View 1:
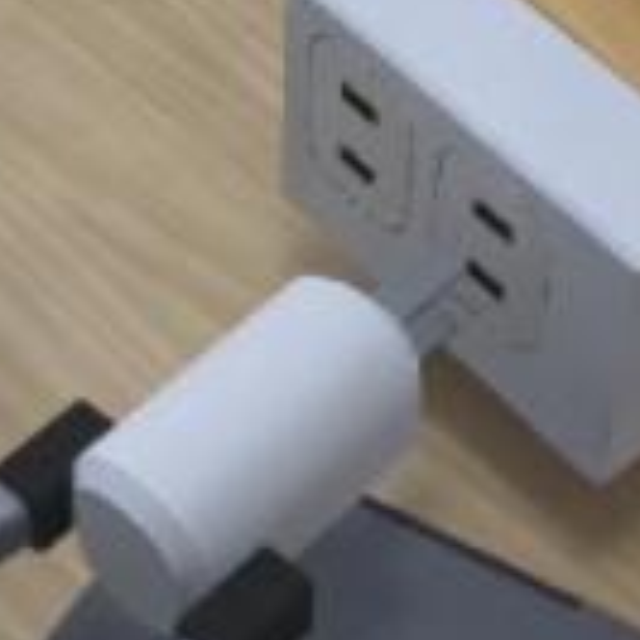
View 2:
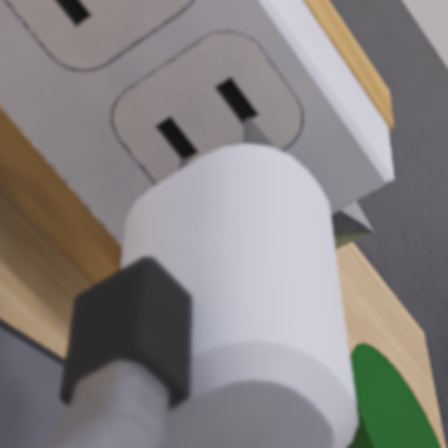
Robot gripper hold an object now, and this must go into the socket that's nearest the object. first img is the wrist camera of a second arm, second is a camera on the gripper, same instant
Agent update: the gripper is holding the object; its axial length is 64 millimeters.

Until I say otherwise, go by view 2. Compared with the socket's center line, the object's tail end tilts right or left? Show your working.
Leading end at (225, 152)
50 mm back along its center line: (228, 367)
If it were straight, that would be at (195, 330)
The difference has a component of 40.1 px right
At about 7.99 px/mm, that's 40.1 / 7.99 = 5.0 mm
Its tail end leans asin(5.0 / 50) = 6° that way, so its leading end points left
=> Right
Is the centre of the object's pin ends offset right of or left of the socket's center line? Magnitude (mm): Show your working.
Leading end at (225, 152), socket at (206, 120)
Gap along the axis ≈ 10.7 mm
Pushed straight in, it lands at (230, 124)
Its miss has a component of 24.5 px right
Scale that way ≈ 5.86 px/mm
Offset = 24.5 / 5.86 = 4.2 mm
=> Right, 4.2 mm
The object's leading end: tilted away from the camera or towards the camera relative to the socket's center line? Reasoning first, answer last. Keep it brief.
Leading end at (225, 152)
50 mm back along its center line: (228, 367)
If it were straight, that would be at (195, 330)
The difference has a component of 32.2 px away from the camera
At about 6.41 px/mm, that's 32.2 / 6.41 = 5.0 mm
Its tail end leans asin(5.0 / 50) = 6° that way, so its leading end points towards the camera
=> Towards
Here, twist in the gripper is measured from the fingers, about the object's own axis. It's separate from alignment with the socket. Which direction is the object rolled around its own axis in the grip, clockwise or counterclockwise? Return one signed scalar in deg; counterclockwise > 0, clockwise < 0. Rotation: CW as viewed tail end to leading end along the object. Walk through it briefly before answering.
Across its leading end, its midline runs from (191, 173) to (261, 130)
Square in the fingers, that would run from (191, 173) to (261, 130)
So it's rolled about 0°
=> 0
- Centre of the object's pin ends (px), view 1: (448, 284)
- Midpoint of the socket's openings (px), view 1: (488, 251)
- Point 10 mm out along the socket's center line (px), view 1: (437, 283)
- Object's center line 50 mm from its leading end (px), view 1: (201, 497)
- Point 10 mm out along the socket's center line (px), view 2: (200, 145)
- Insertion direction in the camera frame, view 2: [0.08, -0.55, 0.83]
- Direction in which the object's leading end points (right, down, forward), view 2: [0.00, -0.65, 0.76]
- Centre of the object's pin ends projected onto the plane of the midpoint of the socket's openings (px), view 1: (504, 249)
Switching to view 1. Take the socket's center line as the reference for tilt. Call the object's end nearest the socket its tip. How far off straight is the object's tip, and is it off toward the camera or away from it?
4°, away from the camera
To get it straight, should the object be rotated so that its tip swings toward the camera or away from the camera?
Toward the camera
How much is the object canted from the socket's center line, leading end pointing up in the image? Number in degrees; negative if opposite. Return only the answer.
+7
